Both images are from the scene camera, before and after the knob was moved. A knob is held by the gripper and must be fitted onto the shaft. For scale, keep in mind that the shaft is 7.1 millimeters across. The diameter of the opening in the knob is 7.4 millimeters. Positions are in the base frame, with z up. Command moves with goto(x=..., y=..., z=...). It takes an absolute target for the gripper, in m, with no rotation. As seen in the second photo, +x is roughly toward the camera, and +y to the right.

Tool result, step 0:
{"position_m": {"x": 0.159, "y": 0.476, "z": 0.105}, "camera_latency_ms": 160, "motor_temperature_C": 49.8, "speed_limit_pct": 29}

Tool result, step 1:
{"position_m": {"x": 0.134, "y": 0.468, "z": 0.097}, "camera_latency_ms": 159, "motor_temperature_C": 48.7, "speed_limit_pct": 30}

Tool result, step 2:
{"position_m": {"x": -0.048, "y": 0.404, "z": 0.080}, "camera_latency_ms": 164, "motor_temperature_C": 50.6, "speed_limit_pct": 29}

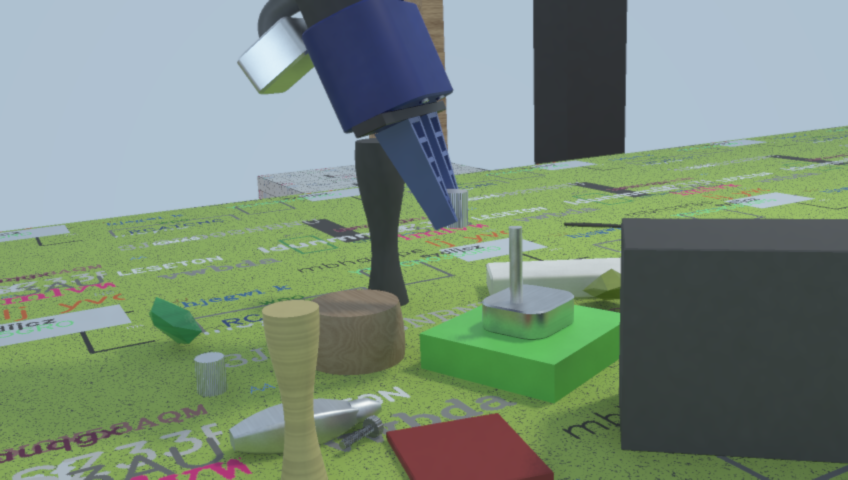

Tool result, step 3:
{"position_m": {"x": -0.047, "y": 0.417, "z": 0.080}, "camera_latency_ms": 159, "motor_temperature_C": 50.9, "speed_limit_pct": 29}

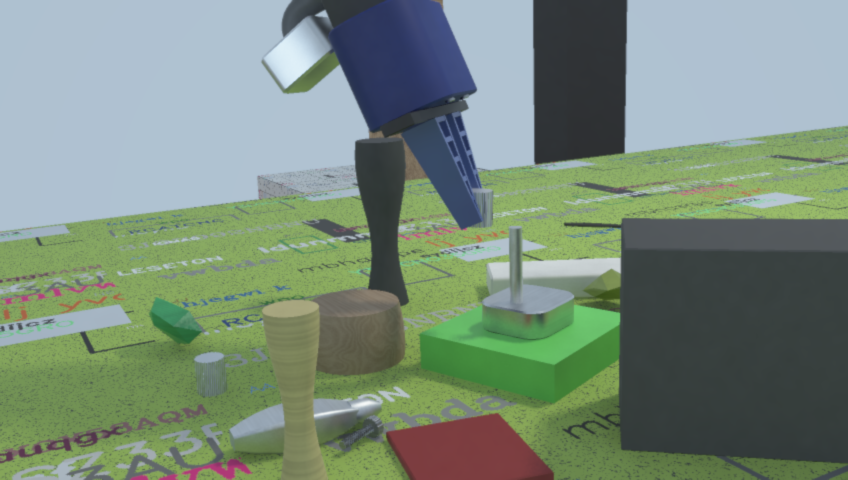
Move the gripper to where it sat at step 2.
goto(x=-0.048, y=0.404, z=0.080)
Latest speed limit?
29%
